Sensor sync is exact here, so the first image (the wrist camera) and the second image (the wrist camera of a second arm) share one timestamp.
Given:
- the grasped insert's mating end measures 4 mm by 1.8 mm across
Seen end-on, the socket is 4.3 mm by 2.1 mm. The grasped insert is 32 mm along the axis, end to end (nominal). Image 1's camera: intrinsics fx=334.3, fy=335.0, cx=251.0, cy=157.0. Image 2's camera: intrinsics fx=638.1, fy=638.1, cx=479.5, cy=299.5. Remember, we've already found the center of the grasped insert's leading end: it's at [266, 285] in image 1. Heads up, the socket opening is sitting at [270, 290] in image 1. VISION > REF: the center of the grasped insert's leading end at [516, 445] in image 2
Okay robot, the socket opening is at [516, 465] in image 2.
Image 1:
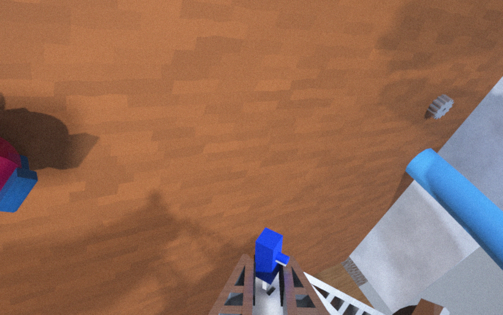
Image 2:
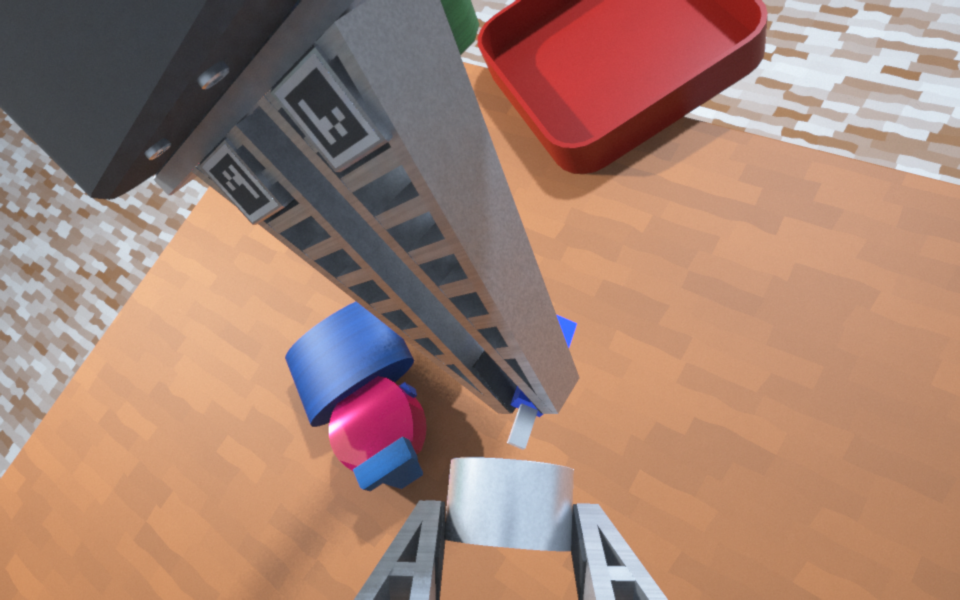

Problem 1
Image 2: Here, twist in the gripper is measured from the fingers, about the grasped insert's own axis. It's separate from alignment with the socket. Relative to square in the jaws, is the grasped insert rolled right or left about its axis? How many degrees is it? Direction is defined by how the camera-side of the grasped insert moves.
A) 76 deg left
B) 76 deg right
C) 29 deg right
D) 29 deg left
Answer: D
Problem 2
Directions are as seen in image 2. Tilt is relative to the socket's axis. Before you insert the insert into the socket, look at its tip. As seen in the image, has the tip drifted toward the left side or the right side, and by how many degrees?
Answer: The left side, 15 degrees
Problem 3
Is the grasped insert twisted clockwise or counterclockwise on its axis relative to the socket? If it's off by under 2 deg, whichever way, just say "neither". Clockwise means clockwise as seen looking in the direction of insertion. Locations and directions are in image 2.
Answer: counterclockwise
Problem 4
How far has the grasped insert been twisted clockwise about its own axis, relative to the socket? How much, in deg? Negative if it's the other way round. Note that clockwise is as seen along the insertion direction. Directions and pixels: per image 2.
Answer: -15
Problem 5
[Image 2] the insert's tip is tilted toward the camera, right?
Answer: yes
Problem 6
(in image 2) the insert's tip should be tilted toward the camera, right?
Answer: no
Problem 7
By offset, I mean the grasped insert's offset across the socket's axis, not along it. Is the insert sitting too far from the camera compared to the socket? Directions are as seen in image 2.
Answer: Yes
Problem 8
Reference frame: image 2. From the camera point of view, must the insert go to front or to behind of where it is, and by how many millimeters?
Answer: To front, 1.9 mm
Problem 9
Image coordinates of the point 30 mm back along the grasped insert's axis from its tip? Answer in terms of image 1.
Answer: [269, 242]
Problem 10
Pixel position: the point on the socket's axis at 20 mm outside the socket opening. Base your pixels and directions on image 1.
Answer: [269, 278]
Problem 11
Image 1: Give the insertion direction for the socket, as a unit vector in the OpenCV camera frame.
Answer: [0.08, 0.56, 0.82]
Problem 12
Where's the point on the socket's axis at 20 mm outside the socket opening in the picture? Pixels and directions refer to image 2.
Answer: [522, 375]
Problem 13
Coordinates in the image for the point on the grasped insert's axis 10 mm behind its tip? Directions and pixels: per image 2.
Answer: [529, 405]
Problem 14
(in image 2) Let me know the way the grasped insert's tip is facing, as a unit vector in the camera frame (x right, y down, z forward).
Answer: [-0.34, 0.84, -0.42]
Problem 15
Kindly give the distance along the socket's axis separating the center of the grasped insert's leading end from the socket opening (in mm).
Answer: 4.5 mm
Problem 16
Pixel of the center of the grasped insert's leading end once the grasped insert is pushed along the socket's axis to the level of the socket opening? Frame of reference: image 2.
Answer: [514, 466]
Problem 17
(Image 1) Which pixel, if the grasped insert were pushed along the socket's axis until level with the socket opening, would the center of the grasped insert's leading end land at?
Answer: [266, 288]
